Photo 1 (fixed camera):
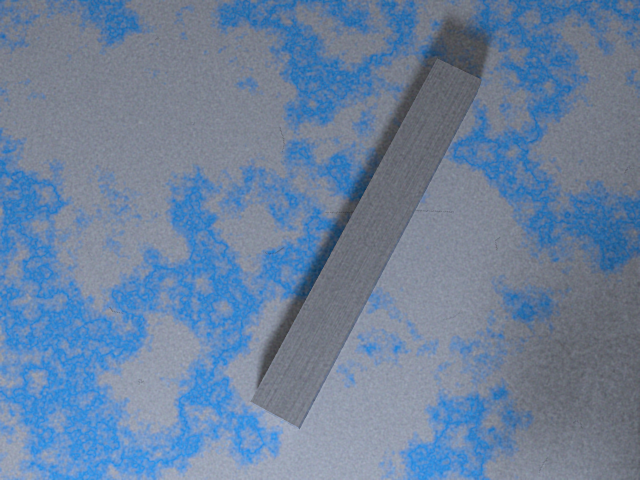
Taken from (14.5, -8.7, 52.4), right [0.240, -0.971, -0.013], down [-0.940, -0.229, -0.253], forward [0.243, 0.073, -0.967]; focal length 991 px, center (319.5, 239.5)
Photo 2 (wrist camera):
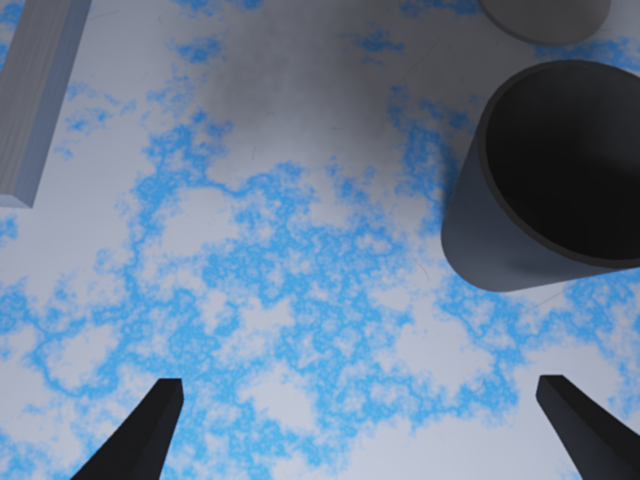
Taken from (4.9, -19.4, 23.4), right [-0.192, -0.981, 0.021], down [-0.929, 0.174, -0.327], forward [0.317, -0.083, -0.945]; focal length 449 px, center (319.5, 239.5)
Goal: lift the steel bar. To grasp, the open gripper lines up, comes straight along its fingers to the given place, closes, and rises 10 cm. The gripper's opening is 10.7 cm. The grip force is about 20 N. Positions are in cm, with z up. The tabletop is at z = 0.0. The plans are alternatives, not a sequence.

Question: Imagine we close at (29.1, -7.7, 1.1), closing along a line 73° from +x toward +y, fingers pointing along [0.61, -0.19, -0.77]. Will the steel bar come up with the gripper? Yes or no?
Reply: Yes

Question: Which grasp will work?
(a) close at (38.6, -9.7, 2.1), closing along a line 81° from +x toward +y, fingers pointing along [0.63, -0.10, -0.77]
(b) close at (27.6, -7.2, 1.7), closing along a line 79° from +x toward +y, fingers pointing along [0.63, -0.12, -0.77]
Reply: (b)

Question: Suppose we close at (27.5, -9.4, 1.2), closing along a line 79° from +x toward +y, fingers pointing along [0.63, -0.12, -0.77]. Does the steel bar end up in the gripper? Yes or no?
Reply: Yes

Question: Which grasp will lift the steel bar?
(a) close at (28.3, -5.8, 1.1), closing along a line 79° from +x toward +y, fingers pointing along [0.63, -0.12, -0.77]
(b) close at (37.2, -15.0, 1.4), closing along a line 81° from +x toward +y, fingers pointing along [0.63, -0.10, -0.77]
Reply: (a)

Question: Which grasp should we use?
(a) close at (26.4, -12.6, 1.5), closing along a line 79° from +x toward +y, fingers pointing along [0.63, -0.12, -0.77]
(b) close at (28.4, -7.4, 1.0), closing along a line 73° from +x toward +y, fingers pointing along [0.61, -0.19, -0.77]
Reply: (b)

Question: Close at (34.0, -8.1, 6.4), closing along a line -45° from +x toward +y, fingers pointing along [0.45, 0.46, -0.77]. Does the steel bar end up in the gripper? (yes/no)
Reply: no

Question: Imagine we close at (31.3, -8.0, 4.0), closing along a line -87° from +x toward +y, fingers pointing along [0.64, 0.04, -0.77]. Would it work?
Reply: No.

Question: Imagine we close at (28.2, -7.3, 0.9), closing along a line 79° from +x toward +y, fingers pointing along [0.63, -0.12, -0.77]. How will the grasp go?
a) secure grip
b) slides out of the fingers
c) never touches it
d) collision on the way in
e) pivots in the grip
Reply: a
